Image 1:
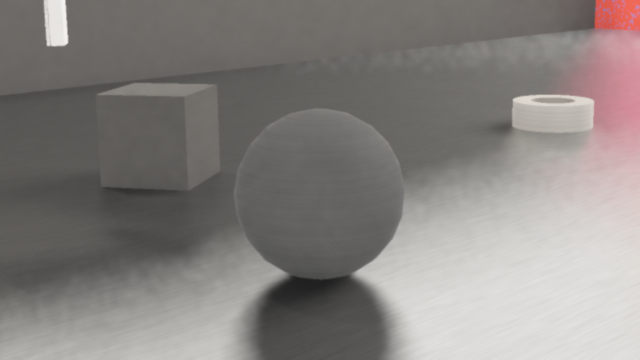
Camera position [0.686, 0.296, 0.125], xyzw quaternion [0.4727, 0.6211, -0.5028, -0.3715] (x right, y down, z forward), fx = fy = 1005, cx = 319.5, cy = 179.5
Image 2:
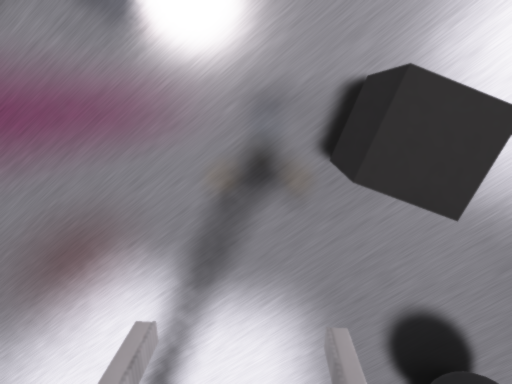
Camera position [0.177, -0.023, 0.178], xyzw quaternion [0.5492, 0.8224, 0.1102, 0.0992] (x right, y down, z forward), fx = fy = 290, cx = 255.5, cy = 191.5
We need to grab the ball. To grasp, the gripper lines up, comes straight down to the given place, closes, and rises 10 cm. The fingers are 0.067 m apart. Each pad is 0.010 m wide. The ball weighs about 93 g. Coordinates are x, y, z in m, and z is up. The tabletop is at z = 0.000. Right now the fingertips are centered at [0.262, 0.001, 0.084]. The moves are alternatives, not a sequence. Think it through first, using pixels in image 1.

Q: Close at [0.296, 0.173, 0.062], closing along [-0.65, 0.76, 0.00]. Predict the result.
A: Open fingertips: [218, 118] and [369, 106]
Their height above the table: 0.062 m
Way in: clear.
Between the pads: nothing. They close 0.002 m short of it.
Answer: The fingers miss it, and close on air.

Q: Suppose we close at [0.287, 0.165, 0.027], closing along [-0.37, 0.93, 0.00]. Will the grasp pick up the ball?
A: Open fingertips: [208, 194] and [364, 188]
Their height above the table: 0.027 m
Way in: clear.
The fingers overlap it by 0.022 m from their tips.
They only catch its edge, so the first finger pushes it aside.
Answer: No.
